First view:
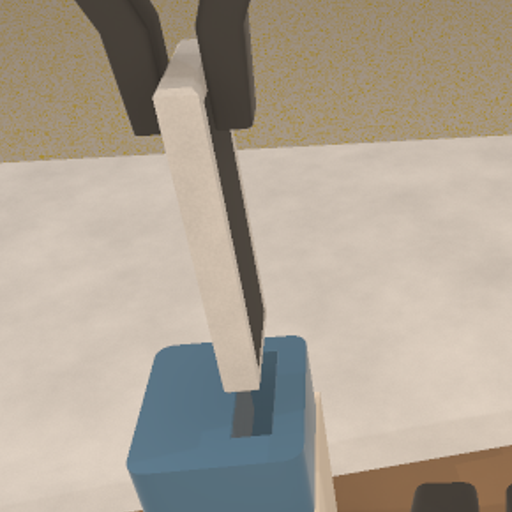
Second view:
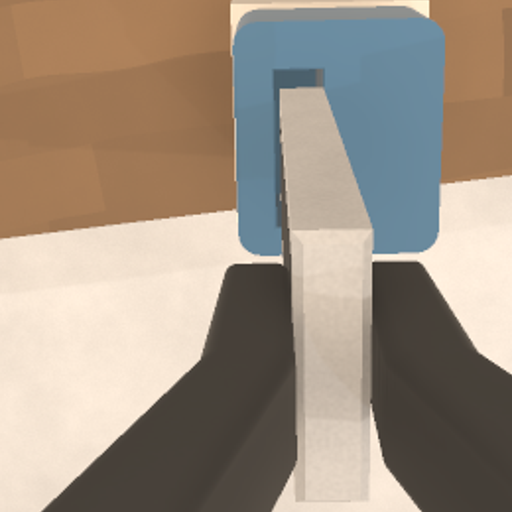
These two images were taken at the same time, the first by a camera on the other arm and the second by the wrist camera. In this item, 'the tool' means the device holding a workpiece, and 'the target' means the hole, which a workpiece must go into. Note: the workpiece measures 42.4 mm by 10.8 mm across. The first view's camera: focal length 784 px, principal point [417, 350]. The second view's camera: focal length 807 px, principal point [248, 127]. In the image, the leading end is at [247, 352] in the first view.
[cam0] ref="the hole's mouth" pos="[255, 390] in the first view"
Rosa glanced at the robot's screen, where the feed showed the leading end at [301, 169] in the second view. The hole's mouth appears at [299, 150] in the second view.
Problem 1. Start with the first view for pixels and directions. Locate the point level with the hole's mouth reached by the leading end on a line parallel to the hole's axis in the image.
[255, 390]
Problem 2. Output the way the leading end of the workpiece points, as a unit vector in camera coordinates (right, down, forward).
[0.03, 0.79, 0.62]
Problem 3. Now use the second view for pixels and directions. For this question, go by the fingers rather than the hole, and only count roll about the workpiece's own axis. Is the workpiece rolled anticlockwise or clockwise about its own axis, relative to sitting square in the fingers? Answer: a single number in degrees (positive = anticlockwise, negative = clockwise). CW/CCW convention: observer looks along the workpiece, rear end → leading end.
0
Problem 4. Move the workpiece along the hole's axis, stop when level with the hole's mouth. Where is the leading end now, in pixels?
[299, 150]
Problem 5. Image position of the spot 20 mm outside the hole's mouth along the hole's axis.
[302, 172]
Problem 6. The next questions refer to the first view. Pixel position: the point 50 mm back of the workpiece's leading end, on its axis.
[219, 219]
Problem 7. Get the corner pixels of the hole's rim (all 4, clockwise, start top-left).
[241, 353], [277, 350], [271, 433], [230, 437]
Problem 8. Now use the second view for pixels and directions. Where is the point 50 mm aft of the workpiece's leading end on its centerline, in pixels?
[313, 246]
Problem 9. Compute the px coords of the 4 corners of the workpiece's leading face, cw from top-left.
[285, 92], [317, 92], [317, 241], [287, 242]
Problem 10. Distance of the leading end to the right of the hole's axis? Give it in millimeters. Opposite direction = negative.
0
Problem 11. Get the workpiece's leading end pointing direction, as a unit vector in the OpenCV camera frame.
[0.02, -0.25, 0.97]
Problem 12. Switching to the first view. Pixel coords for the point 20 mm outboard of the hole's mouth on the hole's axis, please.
[246, 345]
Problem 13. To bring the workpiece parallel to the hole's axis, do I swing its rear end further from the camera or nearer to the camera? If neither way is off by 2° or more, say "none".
none
